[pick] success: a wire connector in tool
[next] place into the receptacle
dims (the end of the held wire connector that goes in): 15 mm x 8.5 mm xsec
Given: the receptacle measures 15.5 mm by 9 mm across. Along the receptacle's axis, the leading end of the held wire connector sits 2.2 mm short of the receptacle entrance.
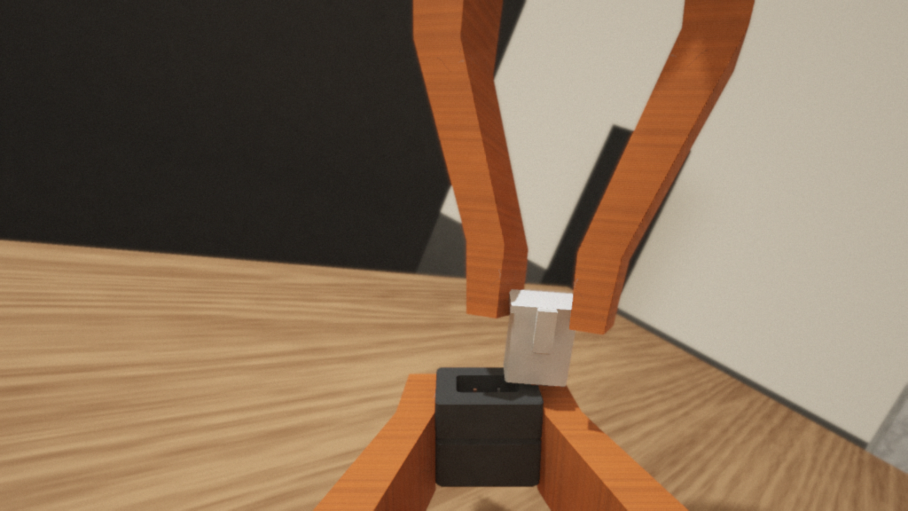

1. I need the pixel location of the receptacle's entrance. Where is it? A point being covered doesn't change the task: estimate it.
(487, 383)

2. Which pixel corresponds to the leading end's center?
(533, 375)

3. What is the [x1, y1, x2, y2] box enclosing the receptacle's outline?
[456, 375, 519, 392]

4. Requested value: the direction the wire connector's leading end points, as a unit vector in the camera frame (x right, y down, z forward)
[-0.07, 0.93, 0.36]

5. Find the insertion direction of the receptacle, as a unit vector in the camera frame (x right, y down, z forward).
[0.00, 0.97, 0.25]

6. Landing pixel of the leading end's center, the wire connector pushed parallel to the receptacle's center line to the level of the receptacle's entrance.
(533, 383)

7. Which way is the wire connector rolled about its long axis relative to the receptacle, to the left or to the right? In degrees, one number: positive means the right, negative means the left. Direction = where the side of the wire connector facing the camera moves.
-1.4

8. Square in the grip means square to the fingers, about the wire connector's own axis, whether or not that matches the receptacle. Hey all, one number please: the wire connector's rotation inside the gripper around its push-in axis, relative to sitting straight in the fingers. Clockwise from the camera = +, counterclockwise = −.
-20.9°

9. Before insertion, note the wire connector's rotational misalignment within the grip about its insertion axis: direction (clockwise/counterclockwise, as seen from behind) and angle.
Counterclockwise, 20.9°

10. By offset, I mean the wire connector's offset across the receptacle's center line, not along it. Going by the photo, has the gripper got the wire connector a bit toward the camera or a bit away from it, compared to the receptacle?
A bit away from the camera, 1.4 mm.

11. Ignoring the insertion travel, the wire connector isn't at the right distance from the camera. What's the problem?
It's too far from the camera.

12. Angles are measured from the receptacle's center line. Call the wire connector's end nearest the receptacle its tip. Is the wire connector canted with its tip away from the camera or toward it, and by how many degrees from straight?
Tip away from the camera, 5.9°

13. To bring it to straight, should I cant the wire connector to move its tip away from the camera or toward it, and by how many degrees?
Tip toward the camera, 5.9°

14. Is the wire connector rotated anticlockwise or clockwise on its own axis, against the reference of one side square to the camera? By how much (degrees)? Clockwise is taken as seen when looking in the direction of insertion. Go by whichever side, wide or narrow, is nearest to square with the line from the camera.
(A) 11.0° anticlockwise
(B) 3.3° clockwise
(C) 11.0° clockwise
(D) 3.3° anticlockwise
A
